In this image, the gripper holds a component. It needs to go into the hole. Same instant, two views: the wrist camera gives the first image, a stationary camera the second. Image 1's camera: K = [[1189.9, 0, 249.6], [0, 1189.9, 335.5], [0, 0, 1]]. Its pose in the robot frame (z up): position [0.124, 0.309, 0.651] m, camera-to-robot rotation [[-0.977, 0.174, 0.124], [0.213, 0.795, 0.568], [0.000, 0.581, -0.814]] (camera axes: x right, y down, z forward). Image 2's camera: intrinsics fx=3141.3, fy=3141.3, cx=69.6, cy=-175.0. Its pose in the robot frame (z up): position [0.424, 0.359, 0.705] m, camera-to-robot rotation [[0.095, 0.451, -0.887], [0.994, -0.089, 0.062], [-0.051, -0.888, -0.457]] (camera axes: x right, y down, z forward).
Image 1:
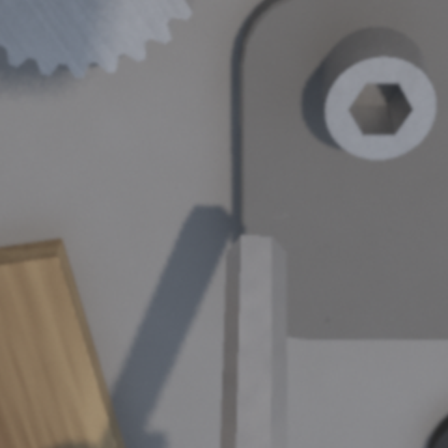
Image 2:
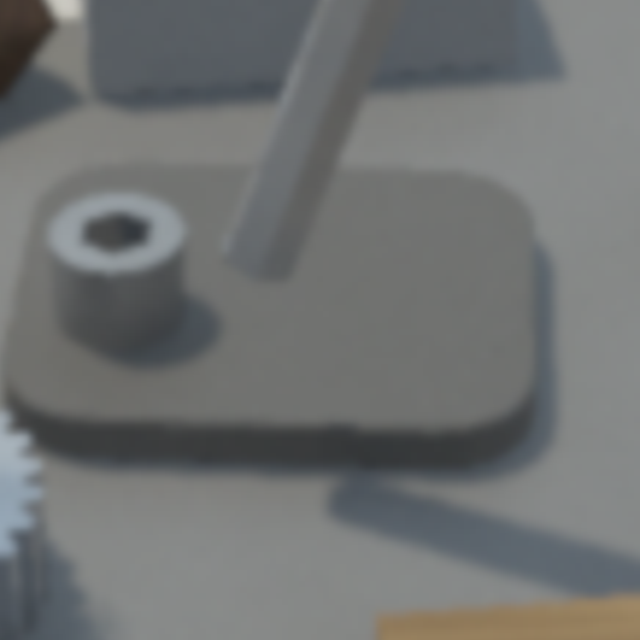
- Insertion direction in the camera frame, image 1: [0.00, -0.58, 0.81]
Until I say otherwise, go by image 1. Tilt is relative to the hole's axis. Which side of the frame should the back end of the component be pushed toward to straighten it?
Right
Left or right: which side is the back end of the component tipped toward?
Left
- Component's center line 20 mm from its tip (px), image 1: (254,364)
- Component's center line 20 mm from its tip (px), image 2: (314,119)
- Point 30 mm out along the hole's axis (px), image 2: (104,11)
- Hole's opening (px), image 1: (380,109)
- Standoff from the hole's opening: 9 mm
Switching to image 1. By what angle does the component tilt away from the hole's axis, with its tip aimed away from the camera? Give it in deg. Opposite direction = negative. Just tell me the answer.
-19
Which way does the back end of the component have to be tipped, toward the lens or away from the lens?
Toward the lens
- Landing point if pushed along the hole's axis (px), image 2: (258,327)
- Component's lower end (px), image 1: (256,249)
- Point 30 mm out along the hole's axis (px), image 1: (402,214)
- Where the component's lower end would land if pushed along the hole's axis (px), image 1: (256,218)
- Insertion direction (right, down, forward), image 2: [0.05, 0.89, 0.46]
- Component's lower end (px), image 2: (257,261)
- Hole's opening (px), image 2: (116,232)
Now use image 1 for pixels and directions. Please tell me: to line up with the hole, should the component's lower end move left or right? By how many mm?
Right, 20 mm
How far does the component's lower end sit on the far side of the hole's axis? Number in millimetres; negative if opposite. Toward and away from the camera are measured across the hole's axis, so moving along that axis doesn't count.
16
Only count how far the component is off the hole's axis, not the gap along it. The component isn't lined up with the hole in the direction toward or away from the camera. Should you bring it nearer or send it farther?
Nearer
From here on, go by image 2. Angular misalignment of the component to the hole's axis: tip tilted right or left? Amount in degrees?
Left, 19°
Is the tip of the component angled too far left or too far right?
Too far left
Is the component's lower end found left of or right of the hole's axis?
Right
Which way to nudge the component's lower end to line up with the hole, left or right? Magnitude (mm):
Left, 16 mm
